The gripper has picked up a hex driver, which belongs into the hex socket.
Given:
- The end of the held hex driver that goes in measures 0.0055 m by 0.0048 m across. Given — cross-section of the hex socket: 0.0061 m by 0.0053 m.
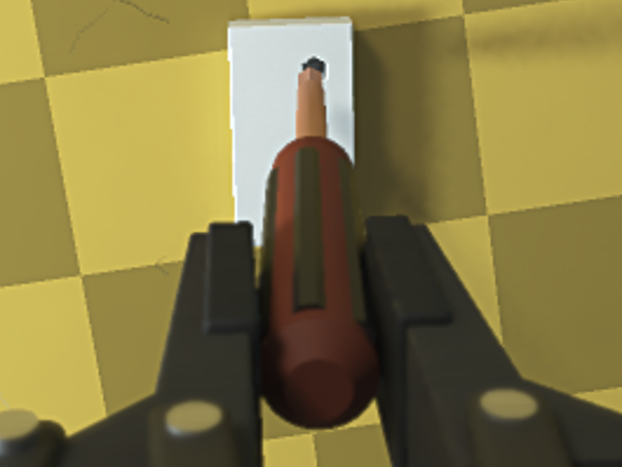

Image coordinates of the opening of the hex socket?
[315, 71]
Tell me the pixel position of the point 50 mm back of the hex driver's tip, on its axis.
[312, 164]
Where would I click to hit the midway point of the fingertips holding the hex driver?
[310, 296]
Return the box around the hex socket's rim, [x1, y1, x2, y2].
[302, 57, 327, 84]
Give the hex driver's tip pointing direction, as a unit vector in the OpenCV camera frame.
[0.04, -0.21, 0.98]
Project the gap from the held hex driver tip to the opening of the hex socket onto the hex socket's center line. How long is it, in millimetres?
Can't tell exactly from nearly end-on: about 0 to 16 mm. A side view would settle it.
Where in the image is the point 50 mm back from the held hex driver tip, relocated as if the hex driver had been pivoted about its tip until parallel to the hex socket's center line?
[332, 149]
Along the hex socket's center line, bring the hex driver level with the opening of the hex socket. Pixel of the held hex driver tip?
[308, 72]
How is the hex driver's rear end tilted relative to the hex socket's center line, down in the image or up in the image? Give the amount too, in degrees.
down, 3°
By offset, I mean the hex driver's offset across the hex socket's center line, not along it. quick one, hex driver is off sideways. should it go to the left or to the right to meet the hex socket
to the right
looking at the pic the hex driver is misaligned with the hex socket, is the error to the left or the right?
to the left
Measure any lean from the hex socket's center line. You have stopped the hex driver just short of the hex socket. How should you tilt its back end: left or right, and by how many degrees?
Right, 4°
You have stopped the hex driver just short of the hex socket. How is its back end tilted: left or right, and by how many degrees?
Left, 4°
